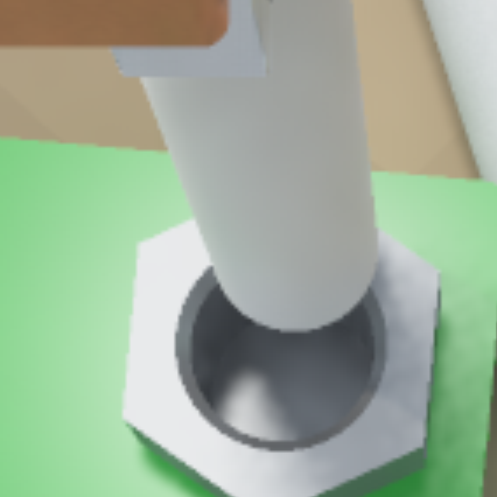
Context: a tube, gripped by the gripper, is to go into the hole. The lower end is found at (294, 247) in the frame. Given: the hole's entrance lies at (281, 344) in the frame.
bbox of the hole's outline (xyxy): [188, 251, 373, 437]
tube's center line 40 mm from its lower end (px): (264, 121)
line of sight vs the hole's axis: 17°
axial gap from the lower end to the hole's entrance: 1.5 mm
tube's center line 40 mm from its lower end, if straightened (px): (264, 121)
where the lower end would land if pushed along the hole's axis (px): (295, 251)
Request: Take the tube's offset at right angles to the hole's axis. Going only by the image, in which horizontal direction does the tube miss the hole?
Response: Rightward
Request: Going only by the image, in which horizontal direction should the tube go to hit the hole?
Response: Leftward
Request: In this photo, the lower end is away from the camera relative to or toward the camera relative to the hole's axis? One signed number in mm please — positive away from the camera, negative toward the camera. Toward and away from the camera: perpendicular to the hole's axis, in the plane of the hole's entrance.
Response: +11.6
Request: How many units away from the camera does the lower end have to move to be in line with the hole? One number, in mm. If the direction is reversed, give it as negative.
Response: -11.6
